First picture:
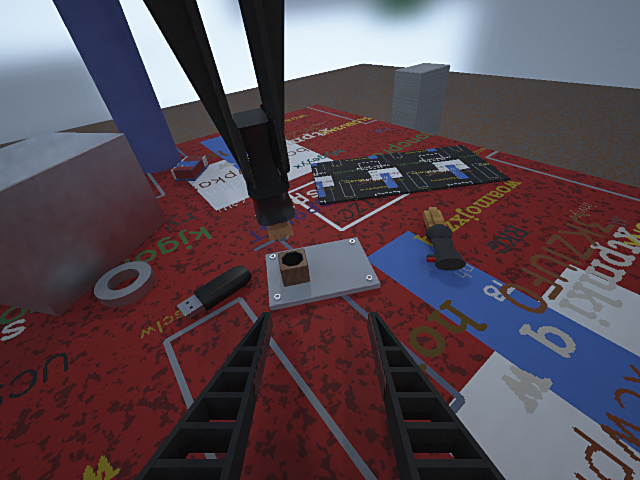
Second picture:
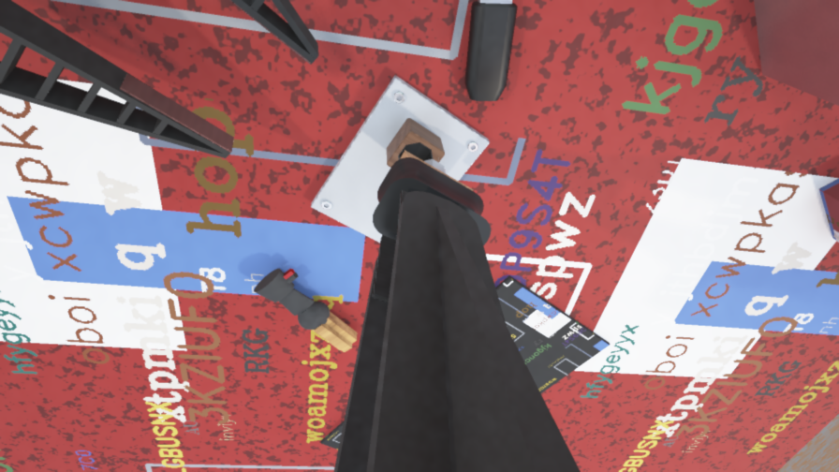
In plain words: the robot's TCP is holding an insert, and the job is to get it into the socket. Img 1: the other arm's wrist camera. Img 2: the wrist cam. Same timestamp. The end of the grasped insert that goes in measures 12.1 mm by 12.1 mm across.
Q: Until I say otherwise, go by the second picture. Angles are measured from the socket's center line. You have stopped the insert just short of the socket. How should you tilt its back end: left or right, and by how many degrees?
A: Right, 3.0°
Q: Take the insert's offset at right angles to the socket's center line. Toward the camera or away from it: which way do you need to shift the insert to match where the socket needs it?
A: Away
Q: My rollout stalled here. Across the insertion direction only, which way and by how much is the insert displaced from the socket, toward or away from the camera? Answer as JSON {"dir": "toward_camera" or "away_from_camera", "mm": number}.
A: {"dir": "toward_camera", "mm": 1.9}
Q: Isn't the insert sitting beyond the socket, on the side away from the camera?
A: No
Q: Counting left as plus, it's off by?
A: -4.2 mm
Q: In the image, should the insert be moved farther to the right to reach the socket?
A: No
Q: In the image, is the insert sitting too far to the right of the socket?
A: Yes
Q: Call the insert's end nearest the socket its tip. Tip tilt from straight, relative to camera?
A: 6.1° away from the camera.
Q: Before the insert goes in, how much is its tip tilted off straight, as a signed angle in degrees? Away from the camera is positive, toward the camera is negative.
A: +6.1°
